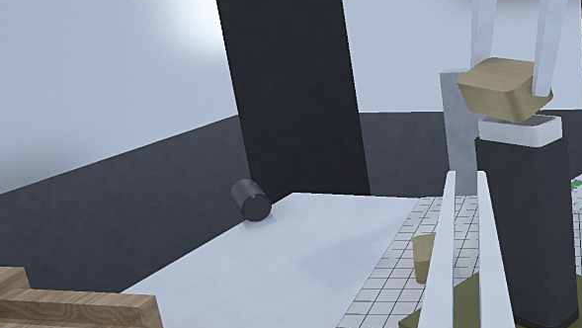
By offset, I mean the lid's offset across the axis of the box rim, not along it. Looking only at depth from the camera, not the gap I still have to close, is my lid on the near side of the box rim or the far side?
It's on the far side.

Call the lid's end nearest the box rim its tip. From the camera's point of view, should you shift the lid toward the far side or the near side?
The near side

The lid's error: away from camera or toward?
Away from the camera.

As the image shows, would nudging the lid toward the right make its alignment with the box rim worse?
No

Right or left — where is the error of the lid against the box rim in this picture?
Left

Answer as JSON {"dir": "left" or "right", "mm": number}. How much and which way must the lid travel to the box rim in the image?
{"dir": "right", "mm": 3.3}

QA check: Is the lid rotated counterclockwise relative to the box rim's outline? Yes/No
No

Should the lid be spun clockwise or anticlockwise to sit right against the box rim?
anticlockwise

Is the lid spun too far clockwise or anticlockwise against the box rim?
clockwise

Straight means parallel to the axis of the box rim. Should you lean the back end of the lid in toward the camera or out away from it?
away

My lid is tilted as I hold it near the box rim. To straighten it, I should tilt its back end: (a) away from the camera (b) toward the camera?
a

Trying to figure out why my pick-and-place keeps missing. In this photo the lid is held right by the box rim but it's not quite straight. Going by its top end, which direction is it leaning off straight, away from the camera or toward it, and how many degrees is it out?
Toward the camera, 16°

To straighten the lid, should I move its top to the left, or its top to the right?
Top to the right

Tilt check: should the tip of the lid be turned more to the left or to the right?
left

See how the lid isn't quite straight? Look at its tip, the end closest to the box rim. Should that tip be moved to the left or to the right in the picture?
Left
